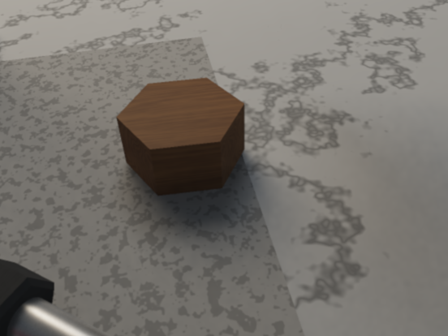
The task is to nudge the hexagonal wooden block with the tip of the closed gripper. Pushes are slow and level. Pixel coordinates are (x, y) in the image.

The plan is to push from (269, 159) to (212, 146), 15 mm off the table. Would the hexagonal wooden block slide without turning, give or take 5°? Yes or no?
Yes
